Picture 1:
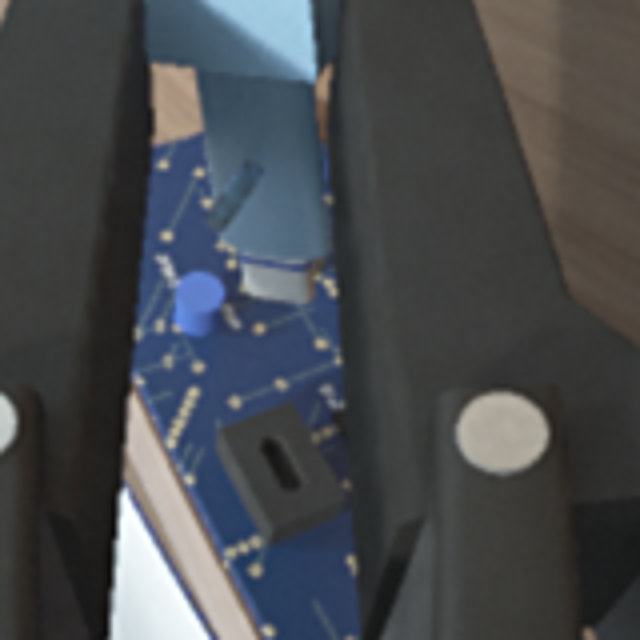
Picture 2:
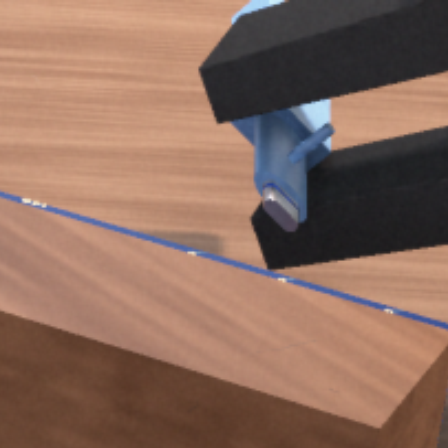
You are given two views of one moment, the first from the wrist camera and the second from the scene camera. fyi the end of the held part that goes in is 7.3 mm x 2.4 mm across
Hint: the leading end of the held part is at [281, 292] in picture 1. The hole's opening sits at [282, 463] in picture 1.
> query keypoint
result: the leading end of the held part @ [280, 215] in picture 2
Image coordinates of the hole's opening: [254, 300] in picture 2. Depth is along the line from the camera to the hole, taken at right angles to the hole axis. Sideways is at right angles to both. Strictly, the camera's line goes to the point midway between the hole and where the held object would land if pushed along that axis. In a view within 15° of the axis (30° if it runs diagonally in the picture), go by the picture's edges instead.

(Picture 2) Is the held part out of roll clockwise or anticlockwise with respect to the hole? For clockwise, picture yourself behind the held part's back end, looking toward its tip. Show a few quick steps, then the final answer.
Across its tip, its midline runs from [274, 220] to [286, 210]
Matched to the hole, that would run from [279, 222] to [281, 208]
So it's rolled about 42° anticlockwise
So: anticlockwise
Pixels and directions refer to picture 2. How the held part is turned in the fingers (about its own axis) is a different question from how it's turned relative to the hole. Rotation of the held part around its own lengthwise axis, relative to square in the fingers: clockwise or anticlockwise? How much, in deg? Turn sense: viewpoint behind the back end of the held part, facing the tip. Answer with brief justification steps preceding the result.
Across its tip, its midline runs from [274, 220] to [286, 210]
Square in the fingers, that would run from [273, 217] to [288, 213]
So it's rolled about 23° clockwise
So: clockwise, 23°
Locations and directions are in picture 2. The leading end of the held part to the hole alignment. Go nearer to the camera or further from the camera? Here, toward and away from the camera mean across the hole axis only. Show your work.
Picture 2: tip at [280, 215], hole at [254, 300]
Picture 1: tip at [281, 292], hole at [282, 463]
Let g be the gap along the axis, d the offset away from picture 2's camera, and s the offset to the right in picture 2
s ≈ -6.2 mm
In picture 2 it looks 12.2 mm out along the axis: 0.56 g - 0.83 d - 0.01 s = 12.2
In picture 1 it looks 16.6 mm out along the axis: 0.37 g + 0.88 d - 0.29 s = 16.6
Solving: g = 28.7 mm, d = 4.7 mm
So: nearer
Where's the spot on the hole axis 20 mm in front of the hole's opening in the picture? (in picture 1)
[300, 395]
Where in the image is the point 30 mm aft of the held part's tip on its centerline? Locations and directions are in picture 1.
[246, 21]
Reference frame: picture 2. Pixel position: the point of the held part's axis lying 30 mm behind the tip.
[280, 129]
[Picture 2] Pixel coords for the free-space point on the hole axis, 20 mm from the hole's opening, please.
[306, 246]
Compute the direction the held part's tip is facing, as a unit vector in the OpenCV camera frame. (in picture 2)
[-0.09, 0.58, -0.81]
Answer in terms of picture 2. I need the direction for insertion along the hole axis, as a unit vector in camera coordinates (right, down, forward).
[-0.46, 0.49, -0.74]
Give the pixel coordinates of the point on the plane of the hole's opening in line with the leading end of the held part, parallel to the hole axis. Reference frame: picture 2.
[206, 290]
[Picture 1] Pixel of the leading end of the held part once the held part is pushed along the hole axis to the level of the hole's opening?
[259, 408]
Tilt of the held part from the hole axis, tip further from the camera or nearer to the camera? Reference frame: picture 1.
nearer
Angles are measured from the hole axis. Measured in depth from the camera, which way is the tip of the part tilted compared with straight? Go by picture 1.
Toward the camera
